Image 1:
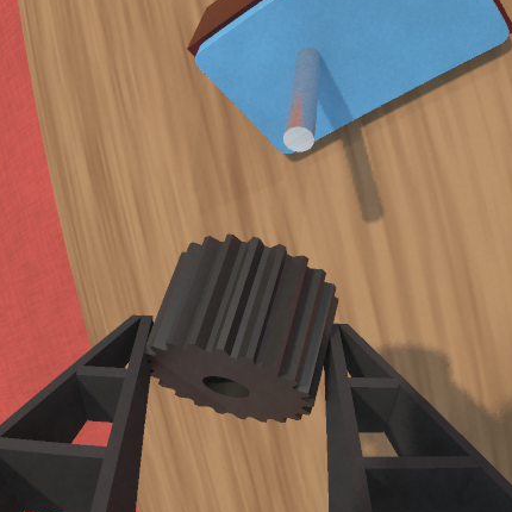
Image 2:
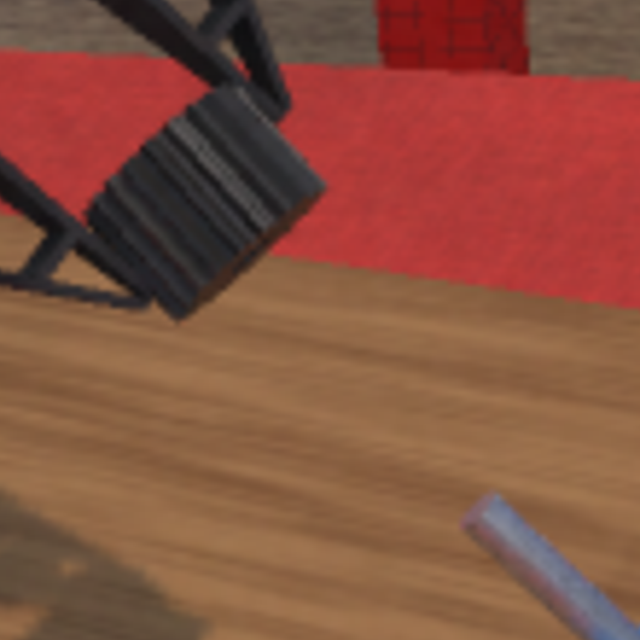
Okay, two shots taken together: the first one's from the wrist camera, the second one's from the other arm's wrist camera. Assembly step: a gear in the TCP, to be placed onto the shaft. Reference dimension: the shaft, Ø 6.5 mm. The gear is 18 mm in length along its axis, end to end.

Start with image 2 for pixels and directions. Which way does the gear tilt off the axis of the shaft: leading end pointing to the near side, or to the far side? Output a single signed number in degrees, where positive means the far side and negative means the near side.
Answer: -11
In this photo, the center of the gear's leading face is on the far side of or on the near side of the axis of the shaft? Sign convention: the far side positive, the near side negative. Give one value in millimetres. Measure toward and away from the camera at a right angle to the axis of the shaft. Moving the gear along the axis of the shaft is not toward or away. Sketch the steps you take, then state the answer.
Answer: Image 2: leading end at [251, 254], shaft at [477, 509]
Image 1: leading end at [257, 285], shaft at [298, 139]
Let g be the gap along the axis, d the offset away from image 2's camera, and s the offset downward in image 2
s ≈ -4.0 mm
In image 2 it looks 41.9 mm out along the axis: 0.97 g + 0.24 d = 41.9
In image 1 it looks 23.0 mm out along the axis: 0.59 g + 0.79 d + 0.18 s = 23.0
Solving: g = 43.9 mm, d = -2.7 mm
Answer: -2.7
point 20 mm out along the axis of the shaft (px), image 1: [290, 202]
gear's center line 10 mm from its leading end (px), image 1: [240, 341]
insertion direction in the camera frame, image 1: [0.13, -0.77, 0.62]
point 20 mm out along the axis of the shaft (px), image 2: [364, 404]
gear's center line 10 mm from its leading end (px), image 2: [198, 195]
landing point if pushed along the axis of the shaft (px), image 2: [502, 490]
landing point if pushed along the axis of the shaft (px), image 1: [284, 123]
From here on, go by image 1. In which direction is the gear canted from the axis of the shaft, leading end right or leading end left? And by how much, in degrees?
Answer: 7° right
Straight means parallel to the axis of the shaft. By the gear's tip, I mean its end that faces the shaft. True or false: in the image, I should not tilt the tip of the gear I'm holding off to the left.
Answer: False
